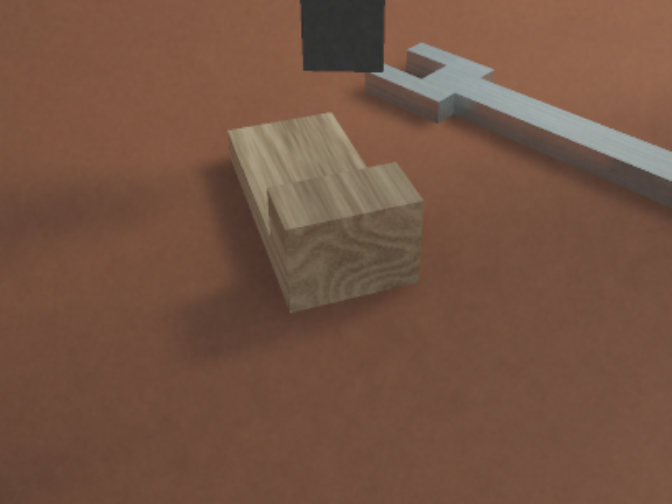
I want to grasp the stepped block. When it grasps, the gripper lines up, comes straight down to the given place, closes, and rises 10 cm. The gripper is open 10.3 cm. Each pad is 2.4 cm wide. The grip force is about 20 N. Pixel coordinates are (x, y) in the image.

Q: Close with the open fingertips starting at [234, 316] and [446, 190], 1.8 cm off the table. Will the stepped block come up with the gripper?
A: Yes
